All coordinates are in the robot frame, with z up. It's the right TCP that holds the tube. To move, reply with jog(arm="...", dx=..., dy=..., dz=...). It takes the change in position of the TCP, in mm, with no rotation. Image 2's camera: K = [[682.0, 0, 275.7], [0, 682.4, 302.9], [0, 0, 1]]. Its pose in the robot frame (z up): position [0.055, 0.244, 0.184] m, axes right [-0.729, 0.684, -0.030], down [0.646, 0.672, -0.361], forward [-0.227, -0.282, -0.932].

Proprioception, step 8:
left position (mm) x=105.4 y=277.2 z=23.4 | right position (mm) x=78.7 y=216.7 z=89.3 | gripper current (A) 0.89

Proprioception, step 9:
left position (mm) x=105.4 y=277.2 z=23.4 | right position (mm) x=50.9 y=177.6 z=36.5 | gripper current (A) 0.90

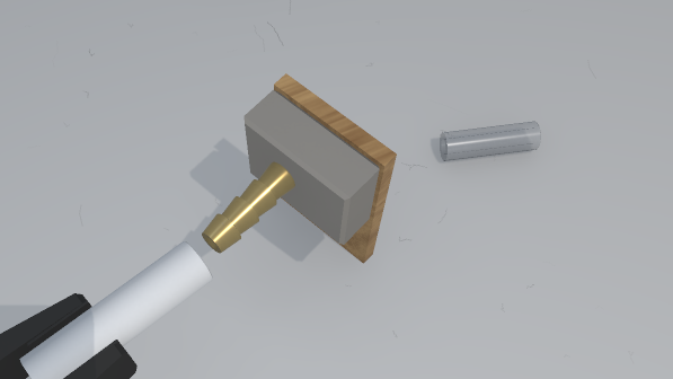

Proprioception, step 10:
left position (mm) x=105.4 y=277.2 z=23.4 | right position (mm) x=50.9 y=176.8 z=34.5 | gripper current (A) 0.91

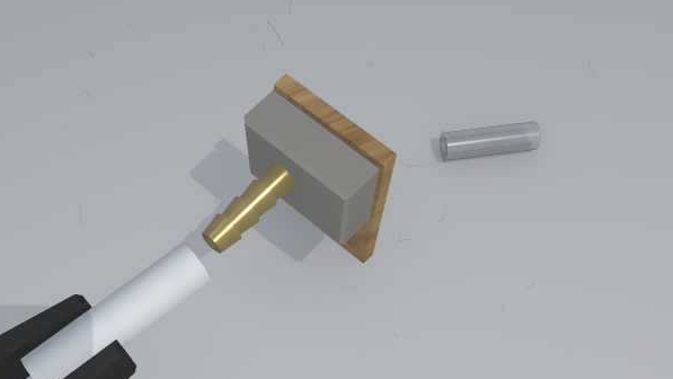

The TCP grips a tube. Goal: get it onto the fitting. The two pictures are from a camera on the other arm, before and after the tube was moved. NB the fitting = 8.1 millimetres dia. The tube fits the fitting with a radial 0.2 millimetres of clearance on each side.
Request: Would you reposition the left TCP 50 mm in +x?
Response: jog(arm="left", dx=50.0, dy=0.0, dz=0.0)
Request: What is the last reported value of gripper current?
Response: 0.91 A
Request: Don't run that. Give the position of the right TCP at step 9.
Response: x=50.9 y=177.6 z=36.5
